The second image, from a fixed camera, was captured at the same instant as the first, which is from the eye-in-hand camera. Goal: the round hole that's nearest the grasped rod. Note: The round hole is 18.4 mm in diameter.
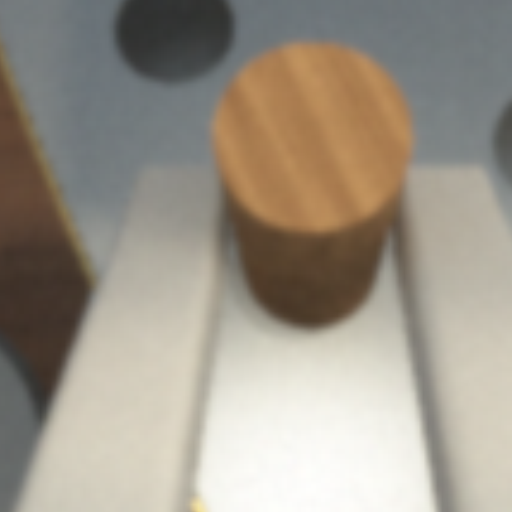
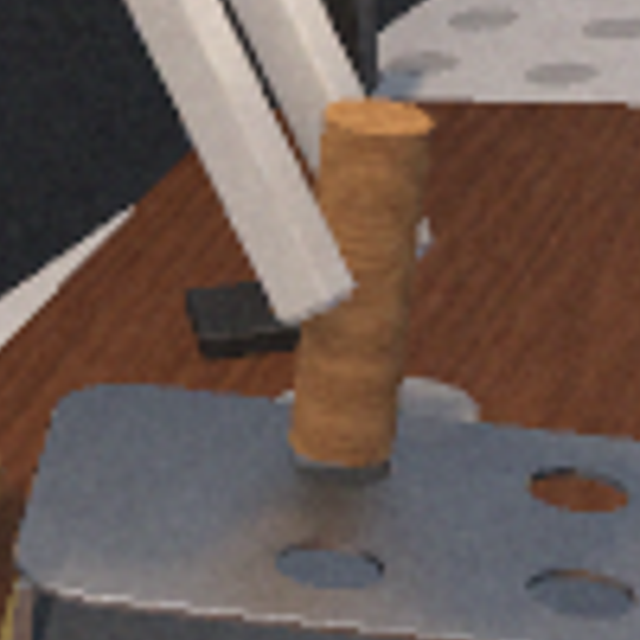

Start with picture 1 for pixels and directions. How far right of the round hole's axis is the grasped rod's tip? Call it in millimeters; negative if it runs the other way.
2.0
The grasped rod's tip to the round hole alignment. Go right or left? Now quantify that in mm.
Left, 2.0 mm
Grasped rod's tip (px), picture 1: [310, 264]
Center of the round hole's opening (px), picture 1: [296, 275]
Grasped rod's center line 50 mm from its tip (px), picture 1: [312, 163]
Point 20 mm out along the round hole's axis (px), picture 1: [294, 245]
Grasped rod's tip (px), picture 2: [341, 444]
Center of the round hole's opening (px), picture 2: [340, 463]
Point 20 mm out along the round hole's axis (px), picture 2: [352, 356]
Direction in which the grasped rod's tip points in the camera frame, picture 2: [-0.12, 0.90, 0.41]
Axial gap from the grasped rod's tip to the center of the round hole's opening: 4.4 mm
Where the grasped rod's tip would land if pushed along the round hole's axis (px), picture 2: [338, 467]
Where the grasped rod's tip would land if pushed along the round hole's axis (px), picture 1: [310, 270]
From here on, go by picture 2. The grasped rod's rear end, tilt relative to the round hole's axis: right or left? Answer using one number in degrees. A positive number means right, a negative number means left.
0.0
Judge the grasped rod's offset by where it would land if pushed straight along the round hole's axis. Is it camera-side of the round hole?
Yes.
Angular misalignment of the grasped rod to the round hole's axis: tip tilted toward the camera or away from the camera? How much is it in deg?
0.0 deg
